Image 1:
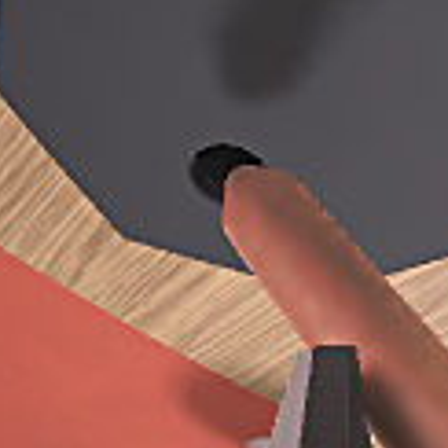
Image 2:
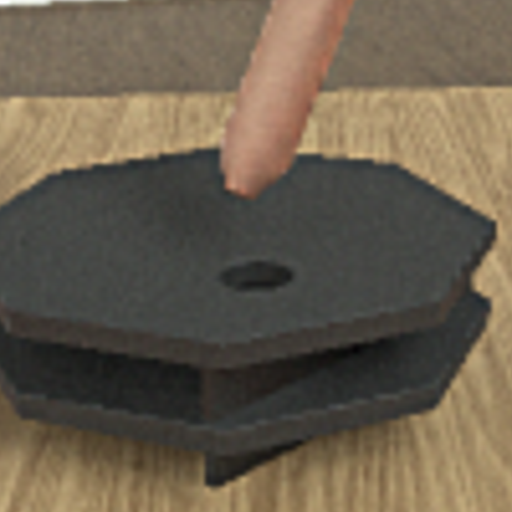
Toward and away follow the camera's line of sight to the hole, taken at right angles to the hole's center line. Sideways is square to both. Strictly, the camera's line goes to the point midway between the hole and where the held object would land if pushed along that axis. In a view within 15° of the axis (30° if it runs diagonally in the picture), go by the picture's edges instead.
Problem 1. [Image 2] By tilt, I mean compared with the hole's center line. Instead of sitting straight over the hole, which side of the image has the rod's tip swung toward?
Left
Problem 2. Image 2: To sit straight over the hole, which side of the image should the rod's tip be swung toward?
Right
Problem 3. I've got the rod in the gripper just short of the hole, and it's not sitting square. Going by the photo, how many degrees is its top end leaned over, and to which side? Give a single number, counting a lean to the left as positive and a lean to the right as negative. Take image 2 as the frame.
-22°
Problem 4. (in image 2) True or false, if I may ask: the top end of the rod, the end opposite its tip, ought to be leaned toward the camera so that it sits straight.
True
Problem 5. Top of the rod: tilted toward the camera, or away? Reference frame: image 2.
Away
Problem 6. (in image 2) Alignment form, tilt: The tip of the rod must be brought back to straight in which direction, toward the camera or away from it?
The tip must be brought back 28° away from the camera.
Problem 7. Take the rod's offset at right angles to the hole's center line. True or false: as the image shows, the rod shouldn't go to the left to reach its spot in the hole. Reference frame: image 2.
True
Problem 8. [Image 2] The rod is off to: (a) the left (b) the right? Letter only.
a
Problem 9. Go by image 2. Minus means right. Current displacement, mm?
3 mm
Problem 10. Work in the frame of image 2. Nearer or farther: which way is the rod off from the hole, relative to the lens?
Farther
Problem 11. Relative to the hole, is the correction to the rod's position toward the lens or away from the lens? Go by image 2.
Toward the lens
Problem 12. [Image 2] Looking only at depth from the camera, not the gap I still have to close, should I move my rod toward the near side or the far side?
Toward the near side.
